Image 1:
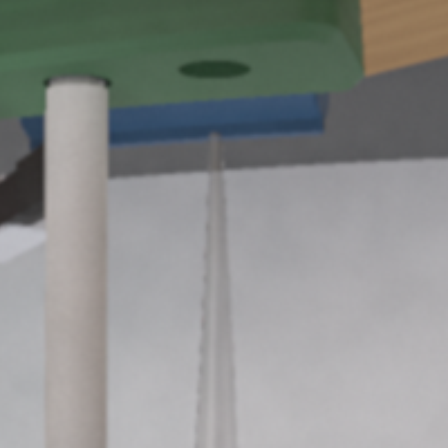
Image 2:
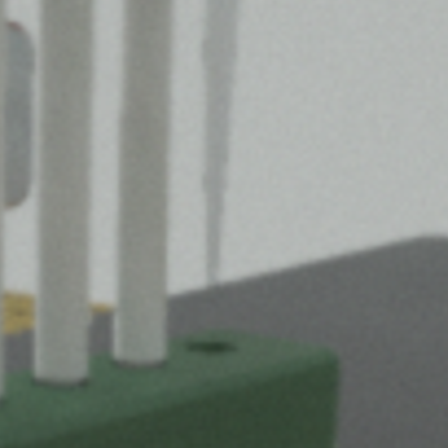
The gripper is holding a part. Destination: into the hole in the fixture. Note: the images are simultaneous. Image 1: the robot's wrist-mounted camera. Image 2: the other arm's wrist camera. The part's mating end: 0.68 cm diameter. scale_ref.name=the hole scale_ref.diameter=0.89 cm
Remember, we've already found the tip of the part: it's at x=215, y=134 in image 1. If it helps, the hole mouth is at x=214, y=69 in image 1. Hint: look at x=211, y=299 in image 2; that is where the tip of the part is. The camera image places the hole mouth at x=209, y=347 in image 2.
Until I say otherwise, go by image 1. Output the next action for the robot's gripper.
It's lined up and straight, so push it straight in.
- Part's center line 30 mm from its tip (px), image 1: x=217, y=388
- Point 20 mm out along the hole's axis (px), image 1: x=216, y=235
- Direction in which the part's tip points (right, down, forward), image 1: [0.00, -1.00, 0.00]
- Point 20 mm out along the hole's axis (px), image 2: x=213, y=225
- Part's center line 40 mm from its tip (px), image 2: x=219, y=50
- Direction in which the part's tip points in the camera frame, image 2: [-0.04, 0.98, 0.17]
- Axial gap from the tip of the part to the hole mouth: 0.80 cm
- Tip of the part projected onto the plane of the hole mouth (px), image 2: x=209, y=347
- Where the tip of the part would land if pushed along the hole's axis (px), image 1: x=214, y=69
